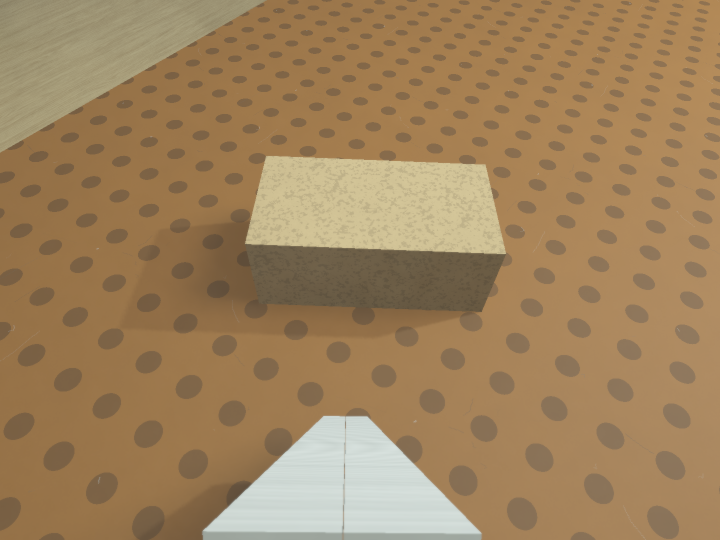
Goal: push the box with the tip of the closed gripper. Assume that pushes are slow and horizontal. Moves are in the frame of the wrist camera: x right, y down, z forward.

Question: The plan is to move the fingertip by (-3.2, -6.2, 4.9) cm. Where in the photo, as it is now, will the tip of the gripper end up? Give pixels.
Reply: (274, 250)

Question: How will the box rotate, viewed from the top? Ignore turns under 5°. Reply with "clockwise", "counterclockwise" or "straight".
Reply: clockwise
